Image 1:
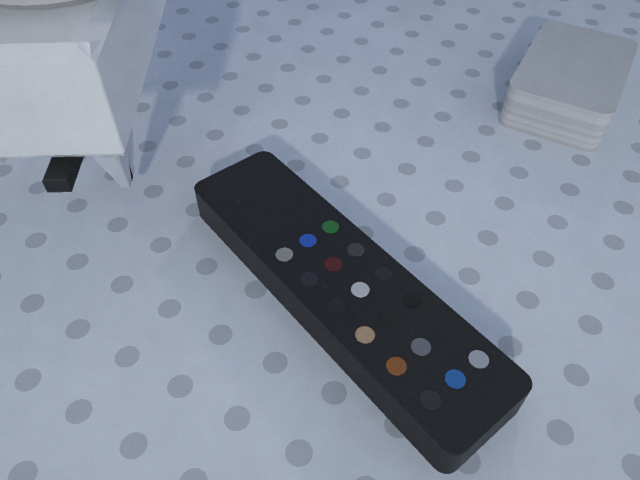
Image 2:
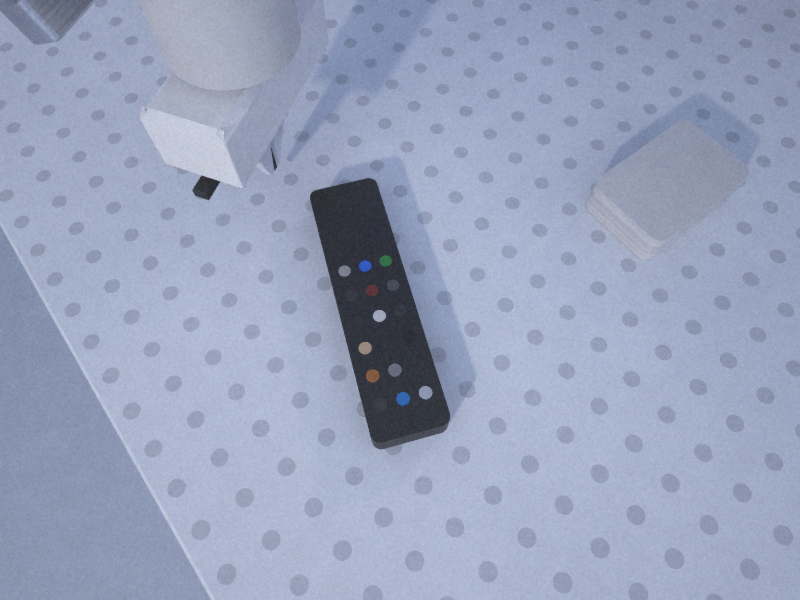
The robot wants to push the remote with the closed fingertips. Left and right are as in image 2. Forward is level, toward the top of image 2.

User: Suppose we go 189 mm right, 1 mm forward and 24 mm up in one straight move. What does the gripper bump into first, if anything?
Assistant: Nothing
